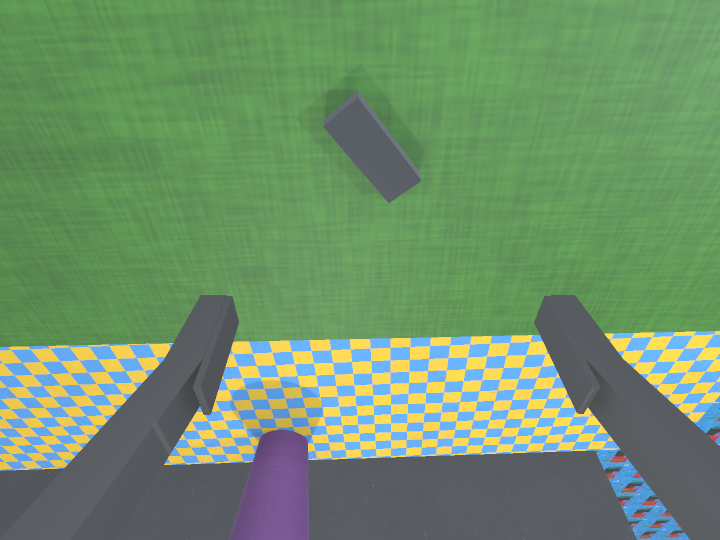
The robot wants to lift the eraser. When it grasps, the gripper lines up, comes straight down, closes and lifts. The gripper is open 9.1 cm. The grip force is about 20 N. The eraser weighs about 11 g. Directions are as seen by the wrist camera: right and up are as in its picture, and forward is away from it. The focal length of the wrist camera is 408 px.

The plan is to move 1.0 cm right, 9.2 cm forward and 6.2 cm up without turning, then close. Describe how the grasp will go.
It's held firmly, and lifts cleanly.

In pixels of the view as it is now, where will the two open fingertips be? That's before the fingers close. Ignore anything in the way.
(307, 173) and (480, 174)

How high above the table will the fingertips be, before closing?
0.9 cm
